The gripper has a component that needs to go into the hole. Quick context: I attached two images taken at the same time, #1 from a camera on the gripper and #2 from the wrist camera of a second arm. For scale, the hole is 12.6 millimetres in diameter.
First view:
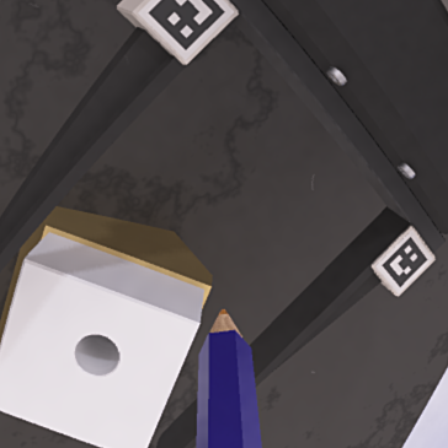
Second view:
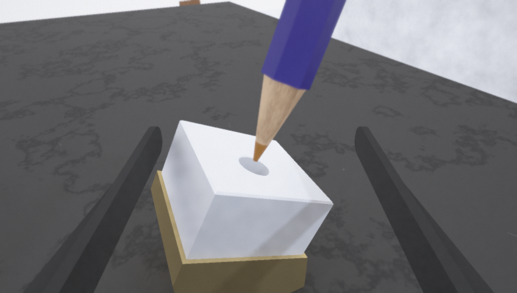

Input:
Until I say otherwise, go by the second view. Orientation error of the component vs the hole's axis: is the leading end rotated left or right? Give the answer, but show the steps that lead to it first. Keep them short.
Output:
Leading end at (255,160)
30 mm back along its center line: (305,28)
If it were straight, that would be at (315,32)
The difference has a component of 11.4 px left
At about 5.12 px/mm, that's 11.4 / 5.12 = 2.2 mm
Its tail end leans asin(2.2 / 30) = 4° that way, so its leading end points right
So: right
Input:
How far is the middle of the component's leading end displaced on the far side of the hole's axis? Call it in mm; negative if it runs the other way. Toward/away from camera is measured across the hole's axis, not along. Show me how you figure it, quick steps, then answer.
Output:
The second view: leading end at (255,160), hole at (254,165)
The first view: leading end at (223,311), hole at (96,355)
Let g be the gap along the axis, d the offset away from the second view's camera, and s the offset to the right in the second view
s ≈ -0.4 mm
In the second view it looks 1.0 mm out along the axis: 0.91 g + 0.4 d = 1.0
In the first view it looks 22.5 mm across the axis (right is positive): -0.55 d - 0.84 s = 22.5
Solving: g = 18.8 mm, d = -40.3 mm
So: -40.3
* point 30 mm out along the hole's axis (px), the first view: (73,411)
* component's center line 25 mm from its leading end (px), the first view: (225,365)
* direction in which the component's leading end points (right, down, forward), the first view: [0.00, -0.53, 0.85]
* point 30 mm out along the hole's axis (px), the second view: (289,92)
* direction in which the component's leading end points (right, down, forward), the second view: [-0.33, 0.88, 0.34]
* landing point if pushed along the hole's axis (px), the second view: (225,224)
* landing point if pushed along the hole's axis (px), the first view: (224,283)
